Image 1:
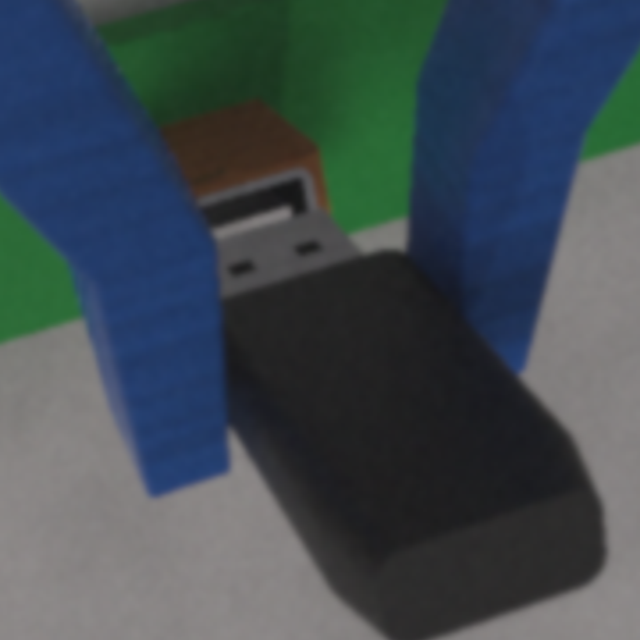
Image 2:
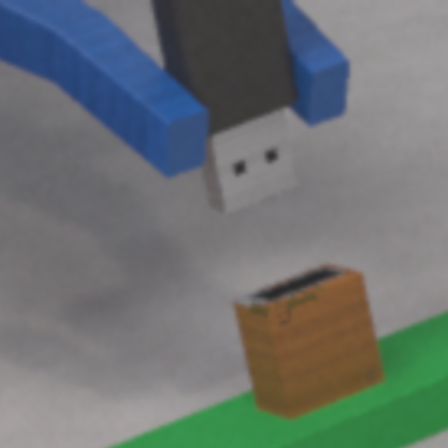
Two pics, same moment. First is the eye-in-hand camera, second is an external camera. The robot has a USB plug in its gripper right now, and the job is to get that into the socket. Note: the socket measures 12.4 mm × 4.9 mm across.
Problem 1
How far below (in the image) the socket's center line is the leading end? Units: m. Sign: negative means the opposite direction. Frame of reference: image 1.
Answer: -0.0020
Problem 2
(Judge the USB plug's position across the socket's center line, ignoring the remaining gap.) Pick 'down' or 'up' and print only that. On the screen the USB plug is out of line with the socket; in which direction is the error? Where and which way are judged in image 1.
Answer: up
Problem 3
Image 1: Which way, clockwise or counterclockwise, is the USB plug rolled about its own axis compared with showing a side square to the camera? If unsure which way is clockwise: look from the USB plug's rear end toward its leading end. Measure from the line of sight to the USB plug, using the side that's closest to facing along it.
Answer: clockwise
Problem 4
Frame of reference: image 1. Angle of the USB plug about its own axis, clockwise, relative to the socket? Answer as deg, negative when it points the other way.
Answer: 0
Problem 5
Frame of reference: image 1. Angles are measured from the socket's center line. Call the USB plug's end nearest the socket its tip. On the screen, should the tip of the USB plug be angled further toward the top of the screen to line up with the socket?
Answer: No
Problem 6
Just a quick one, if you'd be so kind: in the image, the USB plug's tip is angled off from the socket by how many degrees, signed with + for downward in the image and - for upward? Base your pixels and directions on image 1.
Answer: -6°
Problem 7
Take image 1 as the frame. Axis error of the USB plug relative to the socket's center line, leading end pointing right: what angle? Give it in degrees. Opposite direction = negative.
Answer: 0
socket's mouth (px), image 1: x=239, y=223
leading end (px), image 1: x=255, y=252
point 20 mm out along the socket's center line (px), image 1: x=321, y=304
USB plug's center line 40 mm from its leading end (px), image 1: x=462, y=527
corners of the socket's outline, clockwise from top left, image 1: x=164, y=217, x=302, y=175, x=312, y=228, x=176, y=270
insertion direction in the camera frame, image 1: [-0.33, -0.38, 0.86]
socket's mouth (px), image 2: x=297, y=284
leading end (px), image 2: x=253, y=198
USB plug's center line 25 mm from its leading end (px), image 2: x=220, y=20
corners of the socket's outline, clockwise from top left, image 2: x=251, y=296, x=323, y=268, x=343, y=273, x=270, y=301
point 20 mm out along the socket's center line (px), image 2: x=267, y=144
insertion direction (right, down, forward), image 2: [0.16, 0.87, 0.47]
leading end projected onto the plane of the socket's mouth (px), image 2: x=273, y=287
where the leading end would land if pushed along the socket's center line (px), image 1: x=206, y=203
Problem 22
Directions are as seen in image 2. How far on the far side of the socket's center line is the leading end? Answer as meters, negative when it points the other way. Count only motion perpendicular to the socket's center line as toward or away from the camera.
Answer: 0.0010
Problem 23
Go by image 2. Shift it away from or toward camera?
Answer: Toward
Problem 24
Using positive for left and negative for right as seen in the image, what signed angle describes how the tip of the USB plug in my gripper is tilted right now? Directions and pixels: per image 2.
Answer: 2°
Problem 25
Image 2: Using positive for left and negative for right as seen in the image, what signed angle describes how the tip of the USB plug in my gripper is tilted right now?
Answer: 2°
